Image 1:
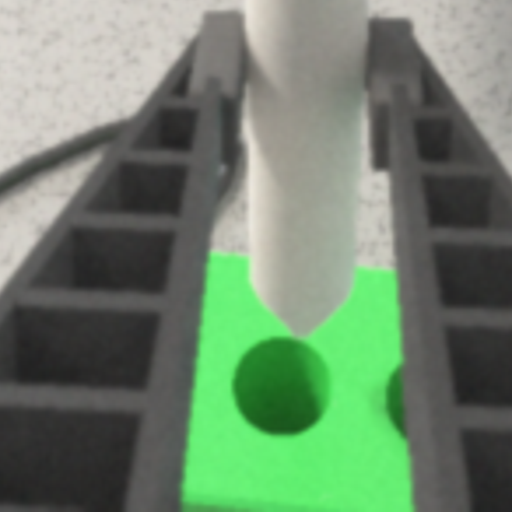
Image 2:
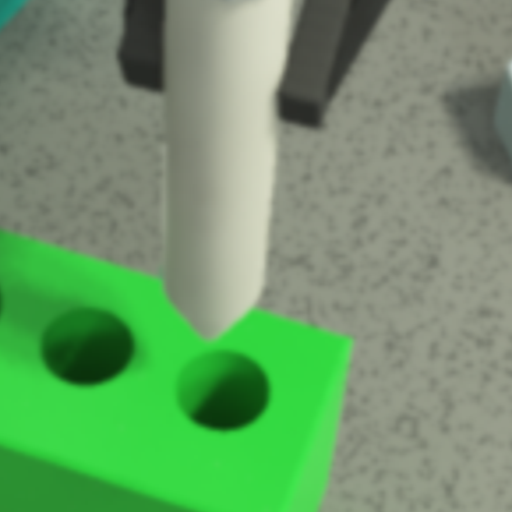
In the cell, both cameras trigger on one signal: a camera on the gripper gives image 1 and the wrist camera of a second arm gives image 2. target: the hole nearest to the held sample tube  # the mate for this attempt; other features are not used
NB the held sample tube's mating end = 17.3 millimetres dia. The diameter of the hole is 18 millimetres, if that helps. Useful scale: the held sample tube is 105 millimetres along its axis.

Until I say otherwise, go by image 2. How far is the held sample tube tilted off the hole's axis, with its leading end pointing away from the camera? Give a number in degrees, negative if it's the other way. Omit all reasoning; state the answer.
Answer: 1

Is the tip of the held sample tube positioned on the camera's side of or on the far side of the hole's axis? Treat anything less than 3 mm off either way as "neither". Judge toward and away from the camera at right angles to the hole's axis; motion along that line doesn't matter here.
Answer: neither

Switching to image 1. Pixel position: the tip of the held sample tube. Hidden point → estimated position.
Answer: (301, 326)

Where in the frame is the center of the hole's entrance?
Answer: (281, 385)

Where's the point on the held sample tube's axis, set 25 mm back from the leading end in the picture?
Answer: (303, 235)

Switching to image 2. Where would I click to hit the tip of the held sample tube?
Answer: (209, 330)

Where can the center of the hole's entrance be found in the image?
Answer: (222, 390)

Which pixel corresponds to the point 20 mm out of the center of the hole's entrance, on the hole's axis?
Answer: (226, 330)

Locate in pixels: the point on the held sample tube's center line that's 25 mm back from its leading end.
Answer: (213, 247)

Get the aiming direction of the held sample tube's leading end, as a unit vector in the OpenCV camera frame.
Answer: [-0.01, 0.56, 0.83]

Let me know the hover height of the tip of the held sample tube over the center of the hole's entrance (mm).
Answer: 18

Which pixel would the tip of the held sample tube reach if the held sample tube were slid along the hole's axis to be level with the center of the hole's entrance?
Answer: (206, 385)

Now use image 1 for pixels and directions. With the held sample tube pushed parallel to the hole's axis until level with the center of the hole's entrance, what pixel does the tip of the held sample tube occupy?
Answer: (300, 386)
